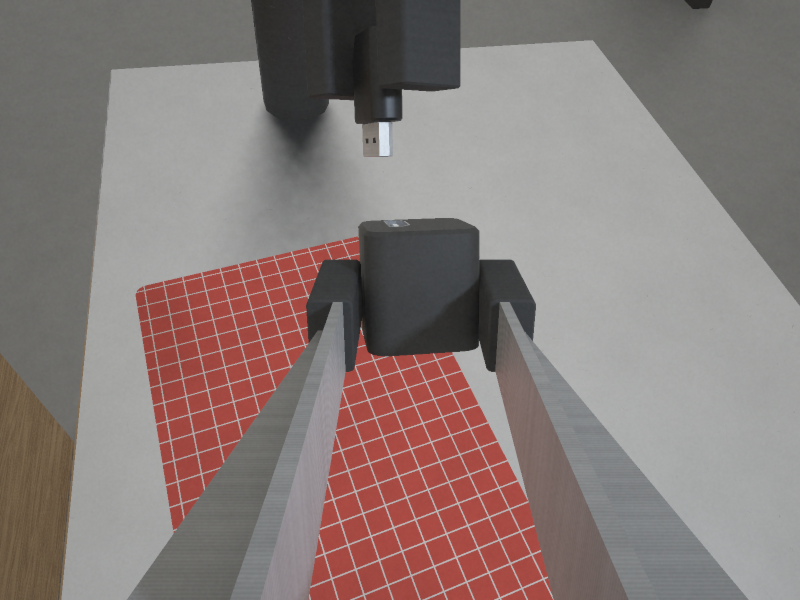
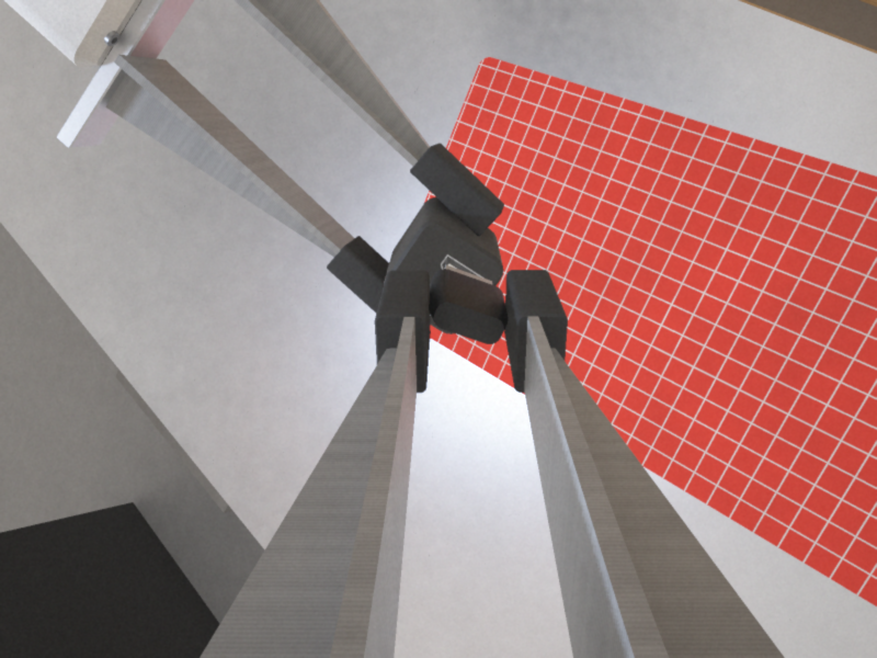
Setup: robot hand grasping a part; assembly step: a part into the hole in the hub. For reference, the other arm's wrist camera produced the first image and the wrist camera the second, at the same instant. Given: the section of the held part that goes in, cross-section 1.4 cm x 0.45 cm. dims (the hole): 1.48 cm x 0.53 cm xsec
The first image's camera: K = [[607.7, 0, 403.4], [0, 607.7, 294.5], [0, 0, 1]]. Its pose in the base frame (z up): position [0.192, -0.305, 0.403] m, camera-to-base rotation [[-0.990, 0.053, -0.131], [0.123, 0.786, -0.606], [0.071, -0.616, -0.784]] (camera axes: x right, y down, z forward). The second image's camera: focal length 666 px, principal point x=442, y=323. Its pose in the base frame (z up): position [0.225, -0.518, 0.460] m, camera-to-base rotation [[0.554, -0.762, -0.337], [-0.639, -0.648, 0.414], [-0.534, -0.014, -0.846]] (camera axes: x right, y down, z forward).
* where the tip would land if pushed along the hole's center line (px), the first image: x=381, y=224
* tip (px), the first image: x=379, y=156
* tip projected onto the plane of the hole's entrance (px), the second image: x=464, y=259
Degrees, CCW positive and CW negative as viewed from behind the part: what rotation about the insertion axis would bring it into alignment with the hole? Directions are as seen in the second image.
-14°
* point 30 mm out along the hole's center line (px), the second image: x=464, y=312
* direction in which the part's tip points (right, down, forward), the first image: [0.02, 0.97, 0.23]
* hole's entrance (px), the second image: x=462, y=275
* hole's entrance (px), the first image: x=396, y=223
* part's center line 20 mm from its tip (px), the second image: x=467, y=305
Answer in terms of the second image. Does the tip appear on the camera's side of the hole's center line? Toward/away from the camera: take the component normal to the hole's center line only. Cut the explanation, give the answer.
yes
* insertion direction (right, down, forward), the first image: [0.02, 0.97, 0.23]
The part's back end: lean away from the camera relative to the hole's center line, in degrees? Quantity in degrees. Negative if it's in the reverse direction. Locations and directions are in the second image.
0
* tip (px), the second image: x=466, y=279
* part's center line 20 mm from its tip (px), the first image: x=376, y=79
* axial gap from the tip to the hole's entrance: 18 mm
